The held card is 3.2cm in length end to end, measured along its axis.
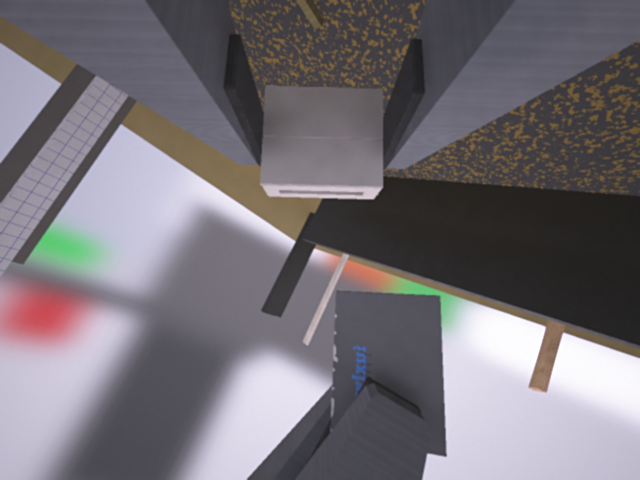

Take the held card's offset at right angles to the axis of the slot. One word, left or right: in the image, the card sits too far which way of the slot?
right
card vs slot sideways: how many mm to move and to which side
17 mm, left
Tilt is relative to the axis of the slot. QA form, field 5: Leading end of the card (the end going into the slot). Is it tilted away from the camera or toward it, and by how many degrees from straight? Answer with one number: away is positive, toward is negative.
5.5°
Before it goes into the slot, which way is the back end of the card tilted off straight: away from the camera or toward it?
The back end is tilted 5.5° toward the camera.
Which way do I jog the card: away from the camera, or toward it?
away
